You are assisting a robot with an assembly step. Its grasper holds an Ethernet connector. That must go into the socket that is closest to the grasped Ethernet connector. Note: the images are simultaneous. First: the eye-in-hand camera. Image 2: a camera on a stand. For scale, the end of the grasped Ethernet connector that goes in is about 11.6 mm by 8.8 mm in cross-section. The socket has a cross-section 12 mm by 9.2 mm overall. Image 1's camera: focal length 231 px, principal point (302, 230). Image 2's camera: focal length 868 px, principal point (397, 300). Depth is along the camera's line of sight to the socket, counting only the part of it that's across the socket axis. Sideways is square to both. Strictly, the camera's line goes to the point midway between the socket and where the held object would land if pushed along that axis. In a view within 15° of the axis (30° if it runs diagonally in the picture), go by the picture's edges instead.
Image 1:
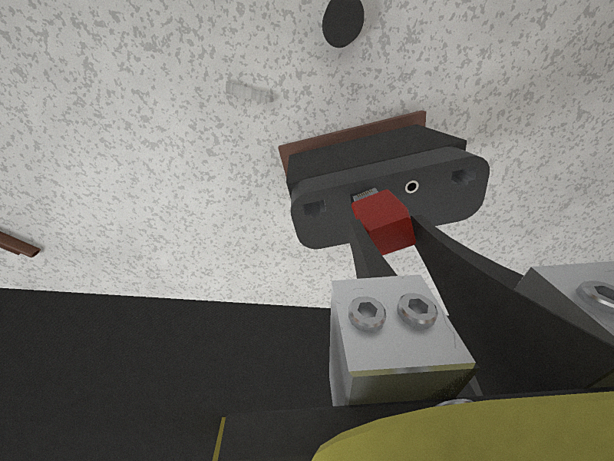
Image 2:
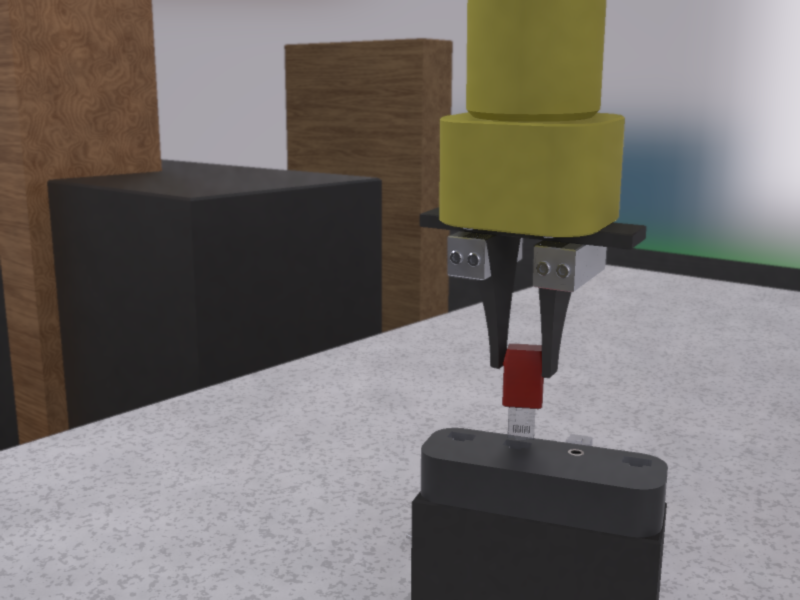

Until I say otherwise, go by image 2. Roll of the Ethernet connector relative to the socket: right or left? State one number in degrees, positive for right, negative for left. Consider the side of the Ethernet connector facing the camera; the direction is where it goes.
11

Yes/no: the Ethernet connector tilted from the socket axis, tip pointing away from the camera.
No

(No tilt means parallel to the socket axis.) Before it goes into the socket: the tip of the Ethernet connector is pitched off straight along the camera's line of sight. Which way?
Toward the lens

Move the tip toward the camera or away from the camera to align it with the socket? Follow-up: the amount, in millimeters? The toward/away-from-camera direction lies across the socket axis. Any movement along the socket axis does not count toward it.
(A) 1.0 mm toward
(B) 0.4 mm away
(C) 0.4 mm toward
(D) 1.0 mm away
A
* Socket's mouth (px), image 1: (362, 197)
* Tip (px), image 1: (365, 197)
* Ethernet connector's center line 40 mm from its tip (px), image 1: (392, 237)
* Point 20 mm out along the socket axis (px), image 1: (372, 215)
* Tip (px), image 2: (520, 436)
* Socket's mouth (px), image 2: (517, 444)
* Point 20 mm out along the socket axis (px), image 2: (519, 401)
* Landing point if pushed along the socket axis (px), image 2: (520, 443)
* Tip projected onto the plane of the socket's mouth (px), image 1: (363, 195)
